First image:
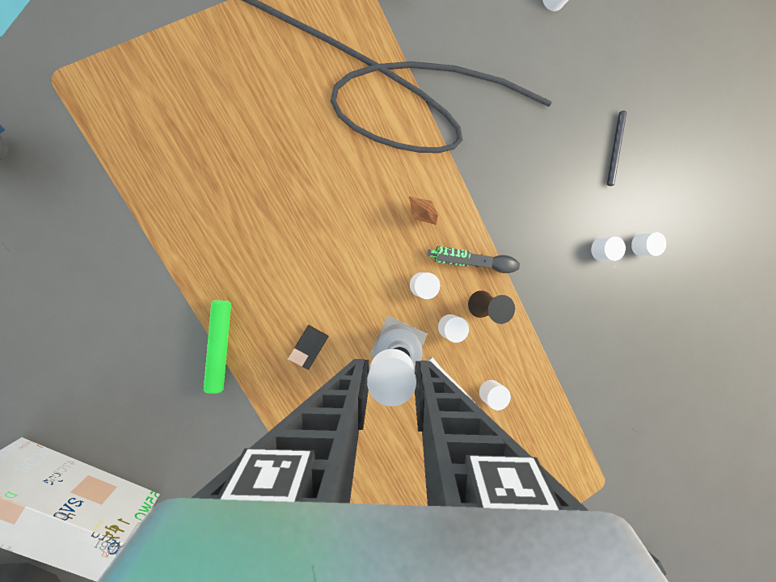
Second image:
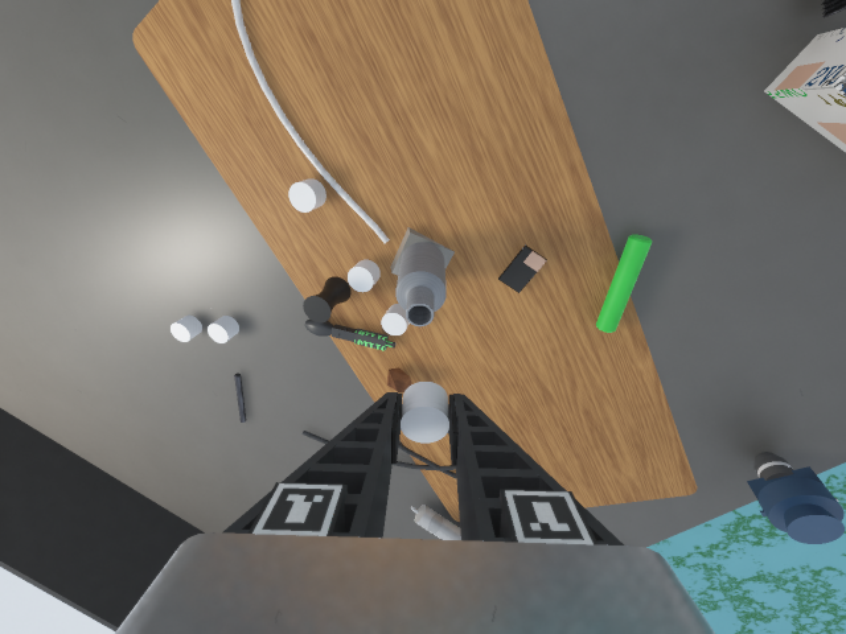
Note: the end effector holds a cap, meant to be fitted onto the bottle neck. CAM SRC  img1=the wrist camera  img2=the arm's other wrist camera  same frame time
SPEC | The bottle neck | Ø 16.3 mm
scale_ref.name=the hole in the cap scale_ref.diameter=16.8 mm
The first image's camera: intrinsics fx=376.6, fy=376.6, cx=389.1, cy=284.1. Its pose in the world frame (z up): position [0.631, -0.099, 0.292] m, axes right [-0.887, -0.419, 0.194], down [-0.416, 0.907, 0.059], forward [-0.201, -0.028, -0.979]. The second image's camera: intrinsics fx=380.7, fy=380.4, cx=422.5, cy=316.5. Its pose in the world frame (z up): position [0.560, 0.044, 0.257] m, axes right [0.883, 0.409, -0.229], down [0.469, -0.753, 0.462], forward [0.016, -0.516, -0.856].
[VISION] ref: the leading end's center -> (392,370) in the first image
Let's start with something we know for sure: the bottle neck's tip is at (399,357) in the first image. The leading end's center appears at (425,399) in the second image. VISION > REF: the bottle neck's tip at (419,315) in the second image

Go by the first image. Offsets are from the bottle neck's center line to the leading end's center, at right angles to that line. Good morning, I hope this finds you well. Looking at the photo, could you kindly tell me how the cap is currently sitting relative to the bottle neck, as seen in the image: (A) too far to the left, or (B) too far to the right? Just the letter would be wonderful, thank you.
A

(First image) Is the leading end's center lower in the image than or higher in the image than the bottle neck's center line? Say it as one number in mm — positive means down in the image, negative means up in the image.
-4

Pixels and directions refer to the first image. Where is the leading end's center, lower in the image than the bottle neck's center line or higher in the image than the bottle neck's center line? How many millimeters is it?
4 mm higher

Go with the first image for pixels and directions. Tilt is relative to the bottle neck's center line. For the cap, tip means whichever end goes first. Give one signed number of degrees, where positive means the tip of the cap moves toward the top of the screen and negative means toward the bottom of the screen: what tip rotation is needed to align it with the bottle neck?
-5
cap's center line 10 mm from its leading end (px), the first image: (391,377)
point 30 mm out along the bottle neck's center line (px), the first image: (400,366)
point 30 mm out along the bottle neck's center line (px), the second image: (418,348)
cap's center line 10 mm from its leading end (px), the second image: (425,414)
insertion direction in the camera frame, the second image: [0.02, -0.56, 0.83]
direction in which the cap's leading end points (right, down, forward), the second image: [0.02, -0.48, 0.88]
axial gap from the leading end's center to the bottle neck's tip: 61 mm
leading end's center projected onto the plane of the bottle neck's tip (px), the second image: (427,320)
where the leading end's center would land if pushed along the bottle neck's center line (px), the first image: (392,351)
